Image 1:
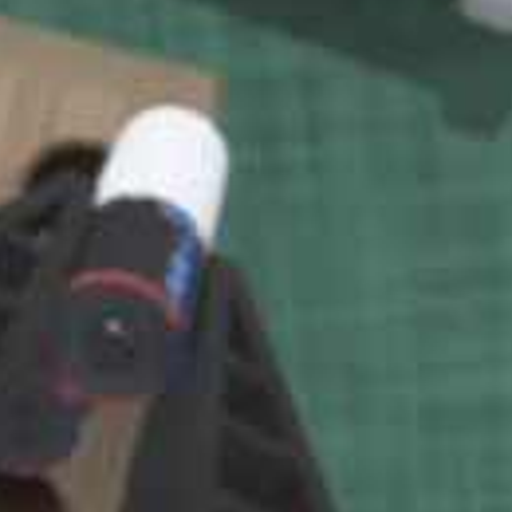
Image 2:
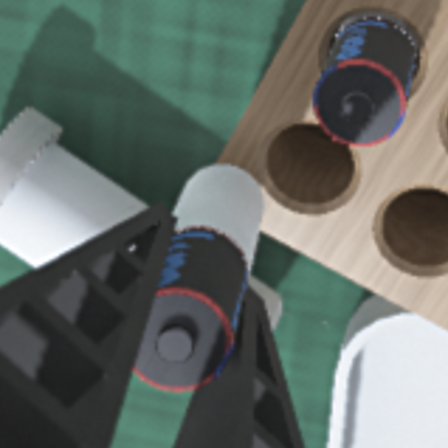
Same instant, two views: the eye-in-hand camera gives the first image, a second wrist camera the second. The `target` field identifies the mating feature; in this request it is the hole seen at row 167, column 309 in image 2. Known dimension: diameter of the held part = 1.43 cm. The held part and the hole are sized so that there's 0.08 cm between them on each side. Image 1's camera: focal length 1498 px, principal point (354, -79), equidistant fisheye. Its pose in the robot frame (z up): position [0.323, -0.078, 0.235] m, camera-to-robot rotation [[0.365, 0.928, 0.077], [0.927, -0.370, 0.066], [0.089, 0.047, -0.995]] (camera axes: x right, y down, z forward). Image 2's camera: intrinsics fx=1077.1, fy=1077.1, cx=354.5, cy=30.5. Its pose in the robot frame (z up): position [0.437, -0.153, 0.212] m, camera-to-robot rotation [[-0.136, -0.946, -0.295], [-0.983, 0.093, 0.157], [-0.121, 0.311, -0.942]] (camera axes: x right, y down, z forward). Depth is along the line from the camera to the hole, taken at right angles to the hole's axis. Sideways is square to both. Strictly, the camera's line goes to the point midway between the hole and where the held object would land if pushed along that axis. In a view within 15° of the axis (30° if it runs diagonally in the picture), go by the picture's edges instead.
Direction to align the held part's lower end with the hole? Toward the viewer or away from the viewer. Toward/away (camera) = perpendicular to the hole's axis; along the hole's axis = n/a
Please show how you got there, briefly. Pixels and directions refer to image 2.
Image 2: tip at (223, 203), hole at (309, 167)
Image 1: tip at (171, 160), hole at (78, 206)
Let g be the gap along the axis, d the offset away from image 2's camera, and s the offset to the right in image 2
s ≈ -11.1 mm
In image 2 it looks 10.9 mm out along the axis: 0.46 g + 0.89 d + 0.06 s = 10.9
In image 1 it looks -9.7 mm out along the axis: 0.25 g - 0.94 d + 0.21 s = -9.7
Solving: g = 6.6 mm, d = 9.6 mm
=> toward
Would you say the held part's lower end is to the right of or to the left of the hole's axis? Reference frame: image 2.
left
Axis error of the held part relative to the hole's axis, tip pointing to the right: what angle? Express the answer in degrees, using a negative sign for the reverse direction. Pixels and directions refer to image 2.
-4
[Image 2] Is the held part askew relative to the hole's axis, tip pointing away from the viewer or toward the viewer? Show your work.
Tip at (223, 203)
50 mm back along its center line: (176, 341)
If it were straight, that would be at (131, 382)
The difference has a component of 51.5 px toward the viewer
At about 6.43 px/mm, that's 51.5 / 6.43 = 8.0 mm
Its back end leans asin(8.0 / 50) = 9° that way, so its tip points away from the viewer
=> away
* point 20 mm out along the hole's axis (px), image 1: (63, 246)
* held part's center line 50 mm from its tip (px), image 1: (110, 342)
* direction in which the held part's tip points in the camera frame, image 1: [0.00, -0.19, 0.98]
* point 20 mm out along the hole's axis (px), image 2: (288, 221)
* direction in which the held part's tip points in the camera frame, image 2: [0.00, -0.19, 0.98]
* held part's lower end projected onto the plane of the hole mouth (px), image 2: (232, 186)
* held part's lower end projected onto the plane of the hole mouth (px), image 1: (172, 150)
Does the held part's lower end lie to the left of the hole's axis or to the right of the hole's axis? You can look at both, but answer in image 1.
right
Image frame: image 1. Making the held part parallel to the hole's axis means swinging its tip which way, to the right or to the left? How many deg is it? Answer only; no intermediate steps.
left, 5°
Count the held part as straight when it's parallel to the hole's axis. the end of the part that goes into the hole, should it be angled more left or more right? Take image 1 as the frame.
left
